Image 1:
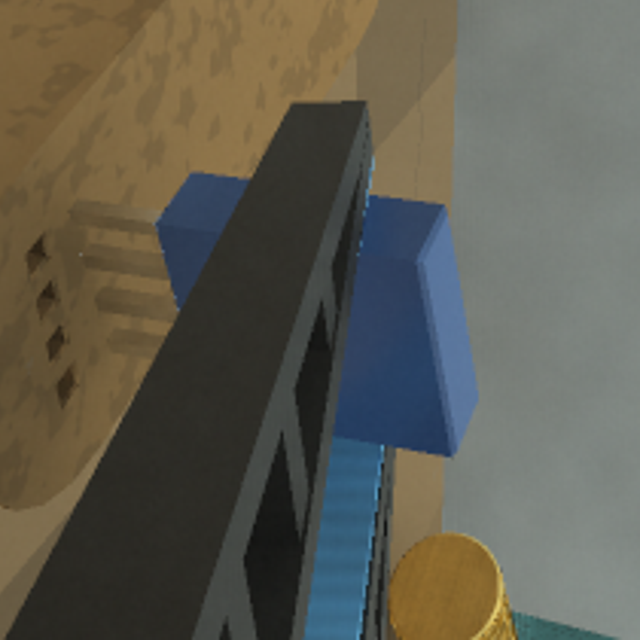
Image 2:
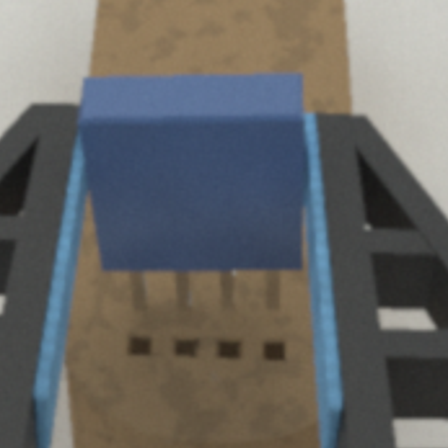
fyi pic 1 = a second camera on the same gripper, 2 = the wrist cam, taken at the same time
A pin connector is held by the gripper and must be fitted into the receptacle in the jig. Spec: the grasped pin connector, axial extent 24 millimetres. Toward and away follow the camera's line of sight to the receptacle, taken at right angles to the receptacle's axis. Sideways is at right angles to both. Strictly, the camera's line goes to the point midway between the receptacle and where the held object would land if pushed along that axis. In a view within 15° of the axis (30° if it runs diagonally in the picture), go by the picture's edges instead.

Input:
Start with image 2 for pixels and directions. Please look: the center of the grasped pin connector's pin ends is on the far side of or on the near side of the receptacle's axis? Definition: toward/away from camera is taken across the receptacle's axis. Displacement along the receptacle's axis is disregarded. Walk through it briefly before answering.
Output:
Image 2: tip at [206, 305], receptacle at [207, 347]
Image 1: tip at [94, 276], receptacle at [53, 322]
Let g be the gap along the axis, d the offset away from image 2's camera, and s the offset to the right in image 2
s ≈ -0.2 mm
In image 2 it looks 3.4 mm out along the axis: 0.57 g + 0.82 d = 3.4
In image 1 it looks 1.6 mm out along the axis: 0.88 g + 0.31 d + 0.37 s = 1.6
Solving: g = 0.6 mm, d = 3.7 mm
Final answer: Far side
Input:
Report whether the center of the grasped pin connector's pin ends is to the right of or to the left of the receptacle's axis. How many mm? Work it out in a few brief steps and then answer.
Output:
Tip at [206, 305], receptacle at [207, 347]
Gap along the axis ≈ 0.6 mm
Pushed straight in, it lands at [206, 309]
Its miss has a component of 2.9 px left
Scale that way ≈ 12.6 px/mm
Offset = 2.9 / 12.6 = 0.2 mm
Final answer: Left, 0.2 mm
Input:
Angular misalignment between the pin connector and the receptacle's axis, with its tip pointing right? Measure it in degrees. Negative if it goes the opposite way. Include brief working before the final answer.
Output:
Tip at [206, 305]
20 mm back along its center line: [194, 134]
If it were straight, that would be at [215, 134]
The difference has a component of 21.4 px left
At about 14.51 px/mm, that's 21.4 / 14.51 = 1.5 mm
Its back end leans asin(1.5 / 20) = 4° that way, so its tip points right
Final answer: 4
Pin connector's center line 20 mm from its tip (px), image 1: [390, 323]
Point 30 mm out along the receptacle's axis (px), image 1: [529, 430]
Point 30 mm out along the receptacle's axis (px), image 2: [222, 75]
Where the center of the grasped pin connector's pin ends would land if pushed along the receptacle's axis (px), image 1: [86, 275]
